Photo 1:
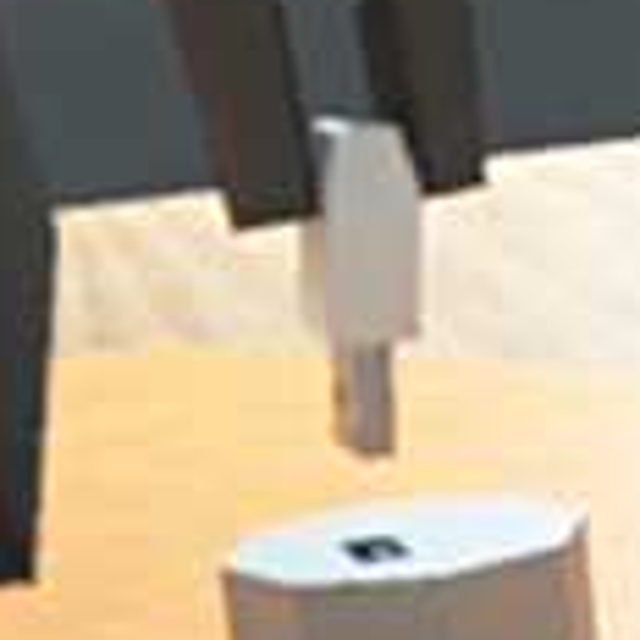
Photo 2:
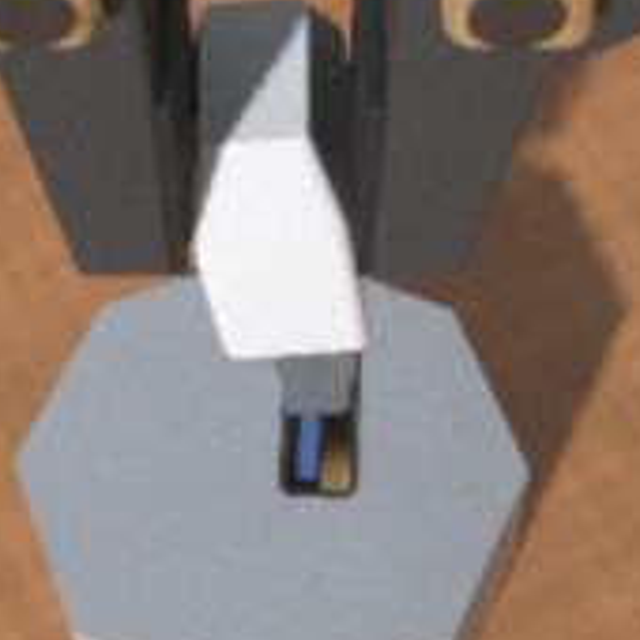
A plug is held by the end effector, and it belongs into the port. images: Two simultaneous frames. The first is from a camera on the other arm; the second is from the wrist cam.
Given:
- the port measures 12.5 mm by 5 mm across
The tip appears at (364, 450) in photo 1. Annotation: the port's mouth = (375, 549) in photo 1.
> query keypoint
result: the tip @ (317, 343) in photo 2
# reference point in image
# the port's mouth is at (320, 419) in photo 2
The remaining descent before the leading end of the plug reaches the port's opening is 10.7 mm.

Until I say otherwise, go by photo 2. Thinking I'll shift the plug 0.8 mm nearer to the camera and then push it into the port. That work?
No. Tilt the plug's back end 6 deg to the right, pivoting on its tip. Turn it 2 deg clockwise, as seen from its back end. Then make that move, and slide it straight in.
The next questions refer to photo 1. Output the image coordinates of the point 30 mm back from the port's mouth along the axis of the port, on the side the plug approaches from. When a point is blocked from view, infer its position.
(339, 263)
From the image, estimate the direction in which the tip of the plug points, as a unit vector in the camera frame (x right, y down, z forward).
[0.00, 0.95, 0.31]
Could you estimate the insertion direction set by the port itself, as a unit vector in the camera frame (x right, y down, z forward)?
[0.10, 0.94, 0.33]
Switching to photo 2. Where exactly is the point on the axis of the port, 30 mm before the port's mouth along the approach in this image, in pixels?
(311, 206)
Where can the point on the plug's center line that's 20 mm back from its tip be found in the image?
(281, 191)
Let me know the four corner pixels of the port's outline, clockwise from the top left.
(291, 350), (353, 351), (350, 491), (285, 489)
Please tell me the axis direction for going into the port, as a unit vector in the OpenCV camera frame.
[0.04, 0.44, 0.90]
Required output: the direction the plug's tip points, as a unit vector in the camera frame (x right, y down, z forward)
[0.14, 0.44, 0.89]
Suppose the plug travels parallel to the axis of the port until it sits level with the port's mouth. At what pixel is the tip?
(320, 410)
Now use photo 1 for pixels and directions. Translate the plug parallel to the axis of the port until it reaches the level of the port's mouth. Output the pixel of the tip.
(376, 550)
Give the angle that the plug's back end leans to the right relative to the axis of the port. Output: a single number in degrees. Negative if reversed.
5
